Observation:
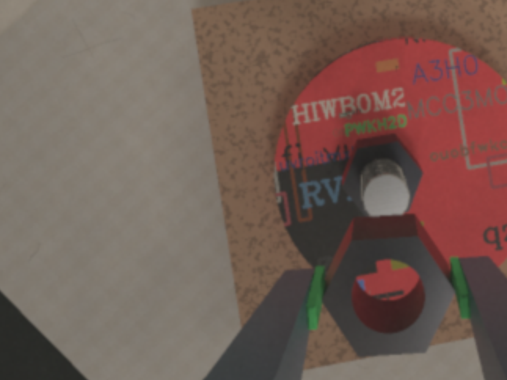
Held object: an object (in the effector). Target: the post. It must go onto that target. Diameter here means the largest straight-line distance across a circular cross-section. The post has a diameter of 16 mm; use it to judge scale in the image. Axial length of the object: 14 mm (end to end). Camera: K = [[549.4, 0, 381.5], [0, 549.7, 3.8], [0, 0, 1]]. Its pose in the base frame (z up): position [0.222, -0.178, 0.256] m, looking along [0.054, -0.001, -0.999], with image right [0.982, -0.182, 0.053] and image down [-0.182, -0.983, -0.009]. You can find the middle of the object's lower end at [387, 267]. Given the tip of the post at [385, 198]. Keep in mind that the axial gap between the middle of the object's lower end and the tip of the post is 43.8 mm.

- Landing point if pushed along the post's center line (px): [379, 203]
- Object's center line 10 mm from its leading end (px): [388, 288]
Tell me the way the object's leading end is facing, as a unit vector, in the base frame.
[0.05, 0.00, -1.00]
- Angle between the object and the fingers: 0 degrees
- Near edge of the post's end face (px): [382, 176]
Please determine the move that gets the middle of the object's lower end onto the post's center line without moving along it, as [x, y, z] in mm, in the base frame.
[2.5, 1.3, 0.0]
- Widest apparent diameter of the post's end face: 45 px
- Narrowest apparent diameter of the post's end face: 44 px
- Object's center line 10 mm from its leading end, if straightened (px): [390, 287]
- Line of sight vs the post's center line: 19 degrees
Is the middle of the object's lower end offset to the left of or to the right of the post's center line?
Left
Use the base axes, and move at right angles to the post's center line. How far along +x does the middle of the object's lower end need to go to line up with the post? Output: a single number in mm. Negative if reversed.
2.5
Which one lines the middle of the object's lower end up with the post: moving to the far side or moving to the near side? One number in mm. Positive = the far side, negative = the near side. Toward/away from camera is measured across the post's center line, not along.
-1.4
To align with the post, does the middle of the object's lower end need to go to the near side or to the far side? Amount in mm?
Near side, 1.4 mm
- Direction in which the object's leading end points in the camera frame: [0.00, 0.00, 1.00]
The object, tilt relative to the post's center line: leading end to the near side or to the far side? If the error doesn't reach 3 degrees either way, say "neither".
neither
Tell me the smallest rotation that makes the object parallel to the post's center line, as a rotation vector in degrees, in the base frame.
[0, 3, 0]
